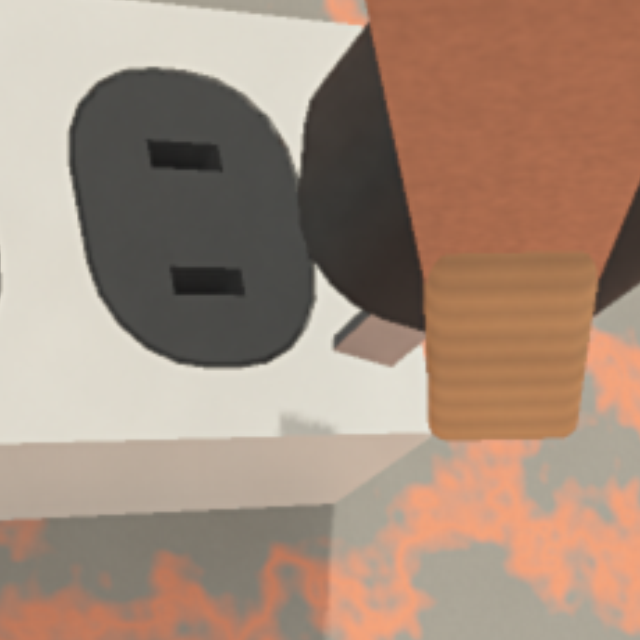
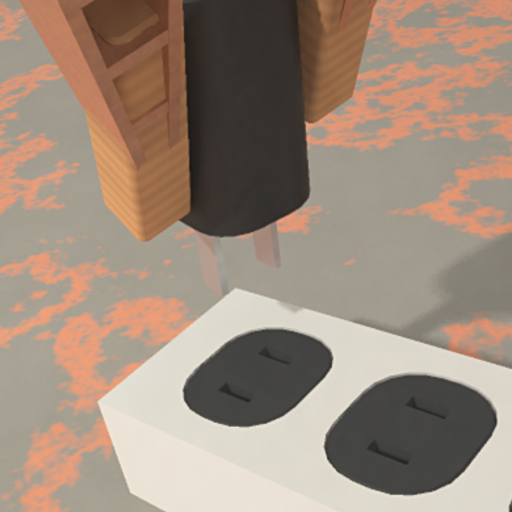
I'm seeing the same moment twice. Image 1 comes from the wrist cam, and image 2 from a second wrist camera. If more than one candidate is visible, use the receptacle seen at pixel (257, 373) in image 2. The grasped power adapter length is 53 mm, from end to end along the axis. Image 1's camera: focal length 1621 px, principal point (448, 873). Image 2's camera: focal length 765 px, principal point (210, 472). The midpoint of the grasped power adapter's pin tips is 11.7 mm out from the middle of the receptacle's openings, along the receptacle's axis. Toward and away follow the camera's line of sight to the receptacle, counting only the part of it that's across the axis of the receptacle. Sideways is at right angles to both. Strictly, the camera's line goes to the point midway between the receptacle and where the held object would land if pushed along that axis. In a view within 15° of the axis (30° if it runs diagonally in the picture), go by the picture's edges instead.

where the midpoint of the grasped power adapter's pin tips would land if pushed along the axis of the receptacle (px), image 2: (251, 326)
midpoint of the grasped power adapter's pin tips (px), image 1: (365, 290)
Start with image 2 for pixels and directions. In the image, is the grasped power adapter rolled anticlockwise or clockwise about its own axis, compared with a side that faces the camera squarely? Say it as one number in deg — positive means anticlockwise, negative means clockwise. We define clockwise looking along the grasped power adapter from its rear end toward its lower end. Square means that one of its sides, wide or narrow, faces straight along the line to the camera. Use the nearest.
32
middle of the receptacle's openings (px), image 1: (196, 218)
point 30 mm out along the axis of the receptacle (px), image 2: (234, 231)
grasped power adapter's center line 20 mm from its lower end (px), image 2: (228, 180)
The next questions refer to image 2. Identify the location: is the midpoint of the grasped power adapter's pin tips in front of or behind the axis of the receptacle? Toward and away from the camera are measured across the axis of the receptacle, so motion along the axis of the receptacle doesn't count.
behind
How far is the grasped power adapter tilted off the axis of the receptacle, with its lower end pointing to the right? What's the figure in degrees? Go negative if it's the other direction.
-1
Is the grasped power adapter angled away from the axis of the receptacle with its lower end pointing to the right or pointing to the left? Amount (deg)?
left, 1 degree
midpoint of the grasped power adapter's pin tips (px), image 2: (243, 277)
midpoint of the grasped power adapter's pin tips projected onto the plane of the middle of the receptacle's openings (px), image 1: (316, 336)
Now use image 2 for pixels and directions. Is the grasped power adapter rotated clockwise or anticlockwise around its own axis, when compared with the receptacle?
clockwise
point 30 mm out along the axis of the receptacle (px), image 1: (320, 59)
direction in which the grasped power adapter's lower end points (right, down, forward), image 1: [-0.47, 0.09, 0.88]
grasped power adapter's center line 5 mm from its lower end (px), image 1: (388, 269)
